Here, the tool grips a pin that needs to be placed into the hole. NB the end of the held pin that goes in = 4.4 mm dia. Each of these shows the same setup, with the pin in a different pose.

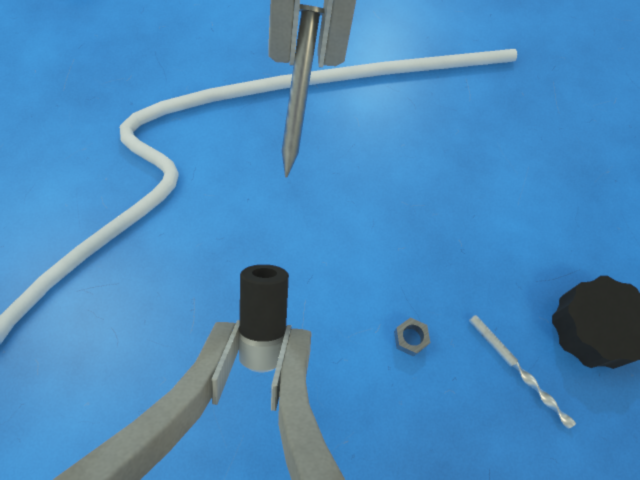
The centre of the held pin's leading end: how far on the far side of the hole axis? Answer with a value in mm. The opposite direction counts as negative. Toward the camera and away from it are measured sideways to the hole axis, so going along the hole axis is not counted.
20.2
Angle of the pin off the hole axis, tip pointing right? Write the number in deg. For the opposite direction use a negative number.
-6
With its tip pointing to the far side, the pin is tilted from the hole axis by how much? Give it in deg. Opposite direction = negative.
1
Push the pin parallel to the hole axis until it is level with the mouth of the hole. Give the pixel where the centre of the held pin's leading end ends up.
(283, 243)
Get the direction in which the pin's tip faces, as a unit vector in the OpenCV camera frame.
[-0.17, 0.93, 0.33]

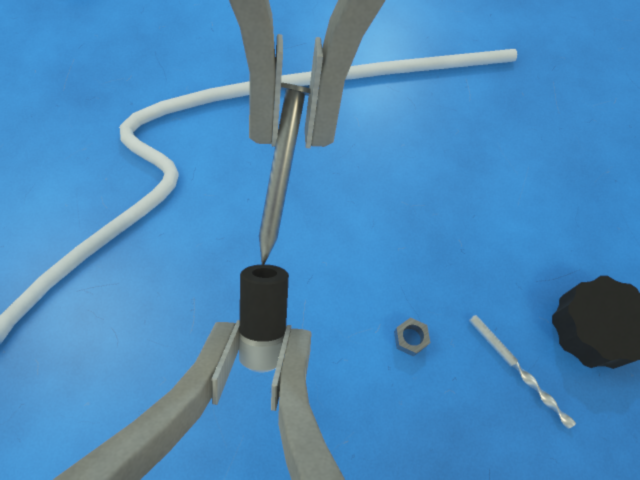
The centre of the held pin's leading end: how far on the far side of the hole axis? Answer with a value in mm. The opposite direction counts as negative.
1.1
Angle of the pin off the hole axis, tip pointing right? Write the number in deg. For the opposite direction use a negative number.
-9
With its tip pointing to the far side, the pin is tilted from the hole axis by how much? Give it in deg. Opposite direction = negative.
-7
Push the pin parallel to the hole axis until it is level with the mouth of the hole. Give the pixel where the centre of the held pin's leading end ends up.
(262, 270)
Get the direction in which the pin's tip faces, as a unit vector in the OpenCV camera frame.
[-0.20, 0.96, 0.19]

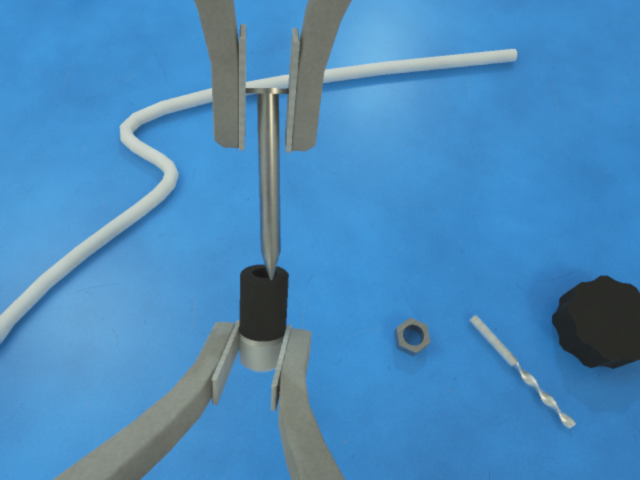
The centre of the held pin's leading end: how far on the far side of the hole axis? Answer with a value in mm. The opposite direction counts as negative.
-5.3
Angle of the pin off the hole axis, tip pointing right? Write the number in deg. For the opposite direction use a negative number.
3
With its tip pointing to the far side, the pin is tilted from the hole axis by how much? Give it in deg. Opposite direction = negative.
-4
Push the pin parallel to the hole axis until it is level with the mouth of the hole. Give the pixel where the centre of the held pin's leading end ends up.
(271, 282)
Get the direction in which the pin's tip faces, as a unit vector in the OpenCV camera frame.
[-0.01, 0.96, 0.27]

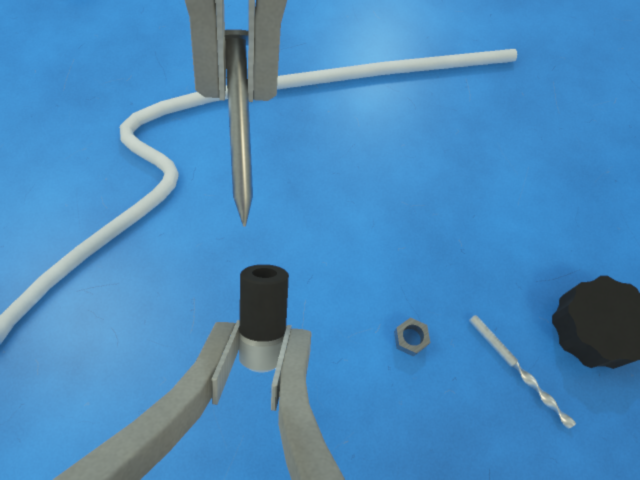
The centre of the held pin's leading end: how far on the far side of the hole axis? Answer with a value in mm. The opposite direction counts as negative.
-0.5
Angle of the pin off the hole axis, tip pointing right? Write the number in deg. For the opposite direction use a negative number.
4
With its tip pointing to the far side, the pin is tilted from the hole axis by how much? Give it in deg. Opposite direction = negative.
-12
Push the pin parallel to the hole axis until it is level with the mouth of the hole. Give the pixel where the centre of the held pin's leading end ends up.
(243, 273)
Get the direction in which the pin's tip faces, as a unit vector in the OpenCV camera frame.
[0.03, 0.99, 0.14]

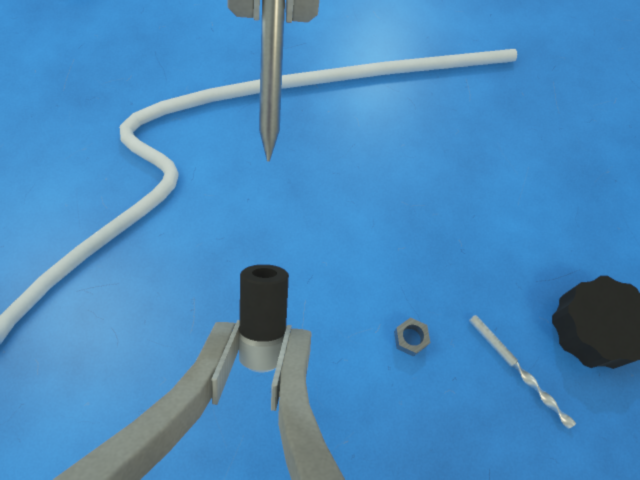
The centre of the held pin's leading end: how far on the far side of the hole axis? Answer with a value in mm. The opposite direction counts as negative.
0.0
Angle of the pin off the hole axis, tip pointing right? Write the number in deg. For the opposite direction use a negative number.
0
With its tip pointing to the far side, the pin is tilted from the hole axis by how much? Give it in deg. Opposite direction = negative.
0
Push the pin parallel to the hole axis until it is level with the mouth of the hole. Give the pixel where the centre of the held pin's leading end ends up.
(264, 272)
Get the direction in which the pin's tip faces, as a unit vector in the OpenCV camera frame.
[-0.07, 0.94, 0.33]

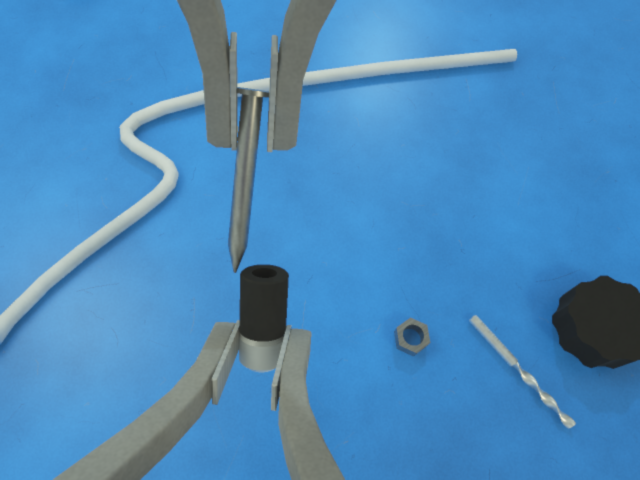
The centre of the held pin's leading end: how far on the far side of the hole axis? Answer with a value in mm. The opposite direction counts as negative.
-0.3
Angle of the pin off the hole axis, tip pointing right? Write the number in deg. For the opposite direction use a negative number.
-5
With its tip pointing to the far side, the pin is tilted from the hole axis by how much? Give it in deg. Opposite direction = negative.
-2
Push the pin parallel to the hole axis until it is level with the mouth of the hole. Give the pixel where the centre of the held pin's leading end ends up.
(234, 272)
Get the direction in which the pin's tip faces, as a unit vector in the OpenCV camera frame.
[-0.14, 0.95, 0.29]

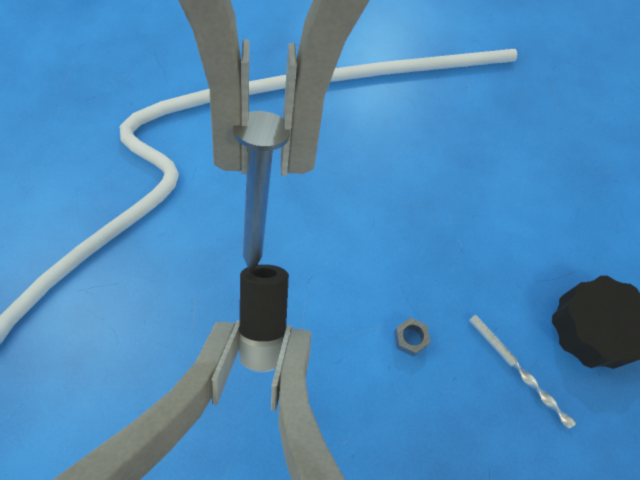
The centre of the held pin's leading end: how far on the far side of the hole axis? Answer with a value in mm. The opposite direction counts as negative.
-0.6
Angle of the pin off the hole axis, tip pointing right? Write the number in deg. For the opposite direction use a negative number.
-2
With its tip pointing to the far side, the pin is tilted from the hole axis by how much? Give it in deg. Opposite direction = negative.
29
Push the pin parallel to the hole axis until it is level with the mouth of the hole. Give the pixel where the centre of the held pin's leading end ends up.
(251, 273)
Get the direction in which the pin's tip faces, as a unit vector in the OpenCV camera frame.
[-0.15, 0.66, 0.74]

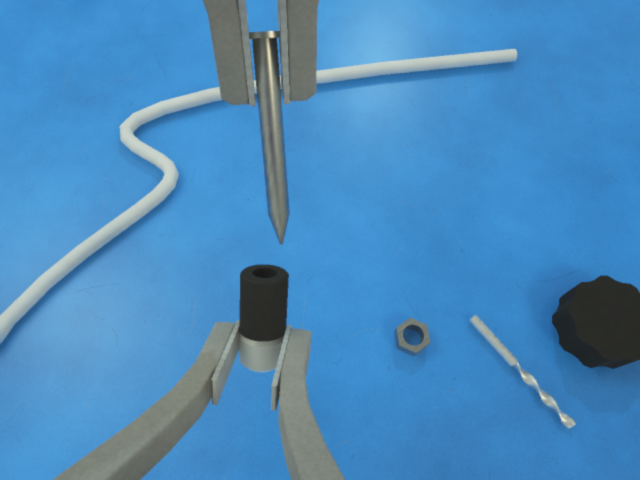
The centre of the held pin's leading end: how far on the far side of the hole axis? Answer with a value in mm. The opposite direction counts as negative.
-10.2
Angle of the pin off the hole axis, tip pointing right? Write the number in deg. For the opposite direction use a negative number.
7
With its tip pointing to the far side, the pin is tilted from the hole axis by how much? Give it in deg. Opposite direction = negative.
1
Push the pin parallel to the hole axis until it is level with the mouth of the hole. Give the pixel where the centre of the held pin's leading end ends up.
(279, 292)
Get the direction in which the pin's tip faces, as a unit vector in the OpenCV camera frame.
[0.05, 0.93, 0.36]
